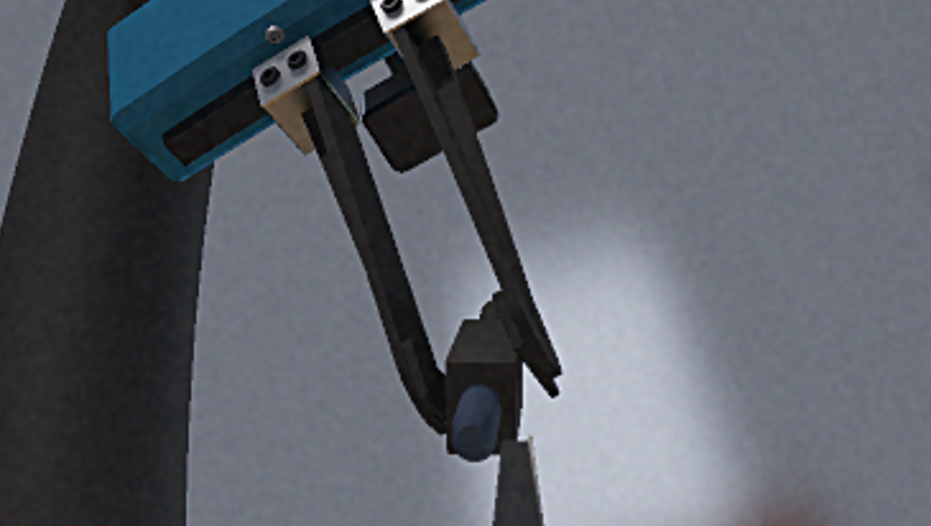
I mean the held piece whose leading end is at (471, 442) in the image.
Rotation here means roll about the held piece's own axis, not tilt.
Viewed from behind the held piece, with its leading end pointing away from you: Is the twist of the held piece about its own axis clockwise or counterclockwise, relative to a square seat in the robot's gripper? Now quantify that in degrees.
Counterclockwise, 27.9 degrees
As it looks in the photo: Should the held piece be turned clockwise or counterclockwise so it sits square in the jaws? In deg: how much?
Counterclockwise, 27.9 degrees
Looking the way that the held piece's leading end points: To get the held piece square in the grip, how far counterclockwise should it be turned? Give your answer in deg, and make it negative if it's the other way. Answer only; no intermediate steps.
-27.9
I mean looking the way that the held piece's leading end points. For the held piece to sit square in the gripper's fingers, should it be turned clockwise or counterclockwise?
Clockwise
